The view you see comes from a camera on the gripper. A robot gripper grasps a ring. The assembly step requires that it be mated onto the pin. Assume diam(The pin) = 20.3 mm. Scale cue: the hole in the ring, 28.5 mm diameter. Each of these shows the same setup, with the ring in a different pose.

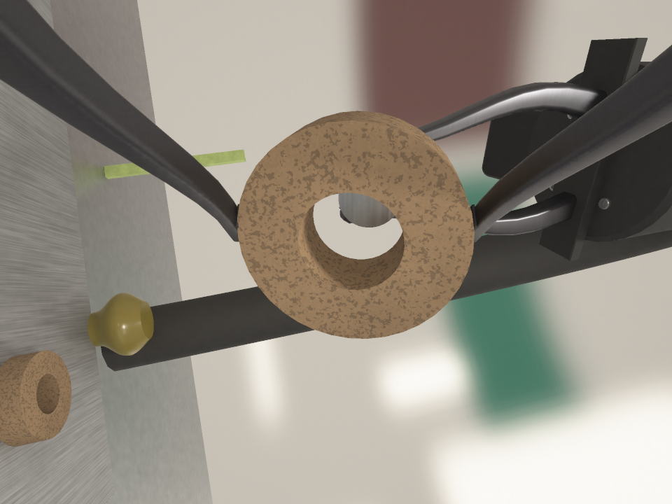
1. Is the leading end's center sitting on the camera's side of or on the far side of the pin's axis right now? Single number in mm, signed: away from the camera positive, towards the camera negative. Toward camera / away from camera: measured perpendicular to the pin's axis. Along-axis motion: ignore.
3.4
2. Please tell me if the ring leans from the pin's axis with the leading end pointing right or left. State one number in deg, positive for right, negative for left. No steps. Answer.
8
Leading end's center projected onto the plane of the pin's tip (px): (357, 210)
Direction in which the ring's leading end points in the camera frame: [0.17, -0.44, 0.88]

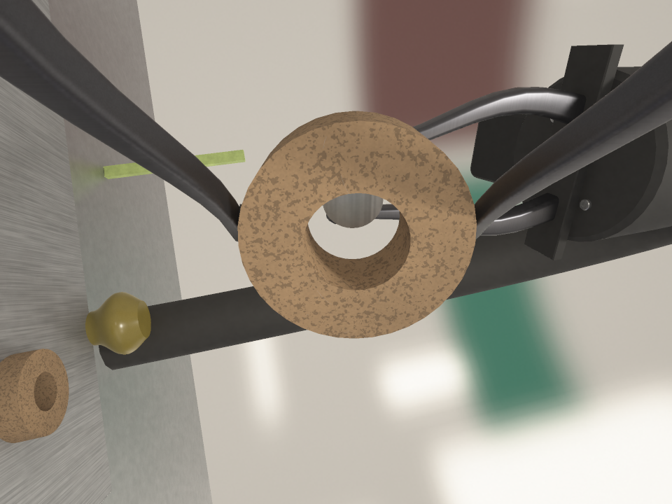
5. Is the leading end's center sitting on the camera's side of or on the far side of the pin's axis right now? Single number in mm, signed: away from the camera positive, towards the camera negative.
2.1
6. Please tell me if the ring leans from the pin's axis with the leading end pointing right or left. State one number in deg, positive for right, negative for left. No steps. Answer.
-1
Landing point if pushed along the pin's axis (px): (352, 206)
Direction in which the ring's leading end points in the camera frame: [-0.01, -0.45, 0.89]

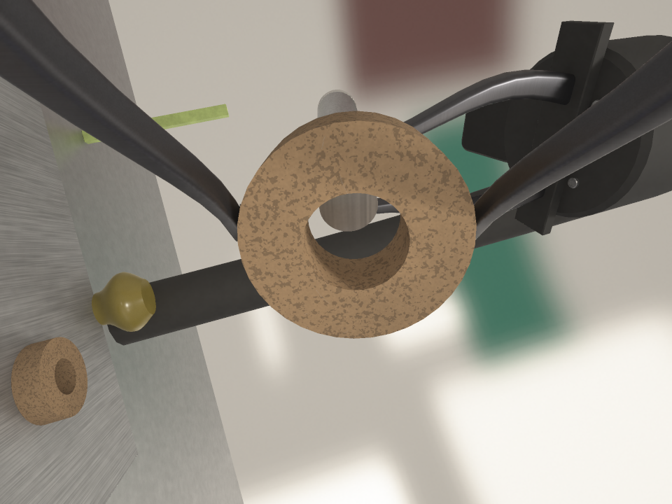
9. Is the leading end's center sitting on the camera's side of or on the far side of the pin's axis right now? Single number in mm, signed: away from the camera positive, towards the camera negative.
-2.9
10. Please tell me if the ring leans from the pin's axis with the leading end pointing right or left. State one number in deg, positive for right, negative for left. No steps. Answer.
2
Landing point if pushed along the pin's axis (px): (351, 198)
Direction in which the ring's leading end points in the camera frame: [0.02, -0.45, 0.89]

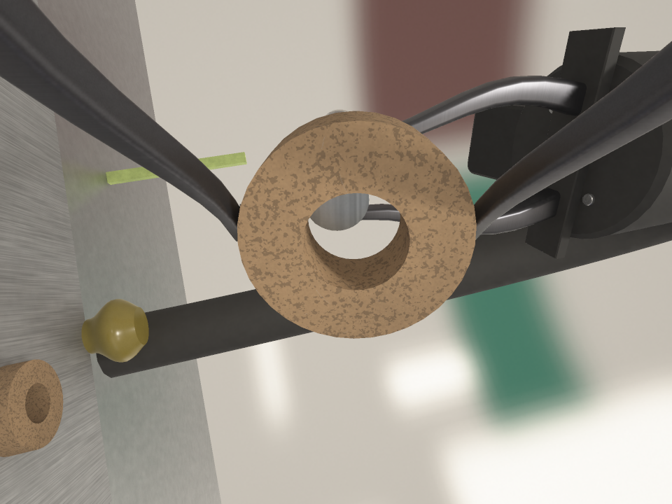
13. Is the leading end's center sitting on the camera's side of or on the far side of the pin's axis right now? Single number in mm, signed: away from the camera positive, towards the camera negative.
4.9
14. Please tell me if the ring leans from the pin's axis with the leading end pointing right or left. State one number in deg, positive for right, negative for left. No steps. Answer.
0
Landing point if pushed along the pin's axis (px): (353, 215)
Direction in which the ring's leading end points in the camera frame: [0.02, -0.45, 0.89]
